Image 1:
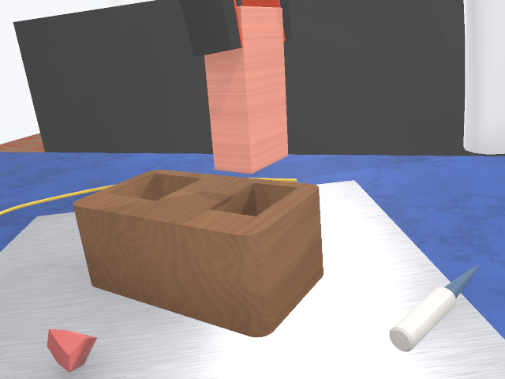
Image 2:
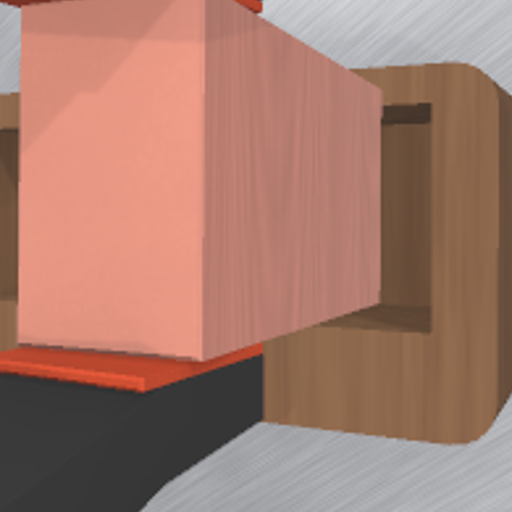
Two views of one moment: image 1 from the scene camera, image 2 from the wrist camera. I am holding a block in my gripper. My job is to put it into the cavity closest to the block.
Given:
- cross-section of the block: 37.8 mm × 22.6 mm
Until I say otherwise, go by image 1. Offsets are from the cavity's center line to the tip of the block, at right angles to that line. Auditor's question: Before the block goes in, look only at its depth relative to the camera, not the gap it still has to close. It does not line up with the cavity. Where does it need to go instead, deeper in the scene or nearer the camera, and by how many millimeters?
Nearer the camera, 4.5 mm
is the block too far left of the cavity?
no
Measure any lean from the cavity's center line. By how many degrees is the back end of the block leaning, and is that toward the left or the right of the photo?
2°, toward the right.
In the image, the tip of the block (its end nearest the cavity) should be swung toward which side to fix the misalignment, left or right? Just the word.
right
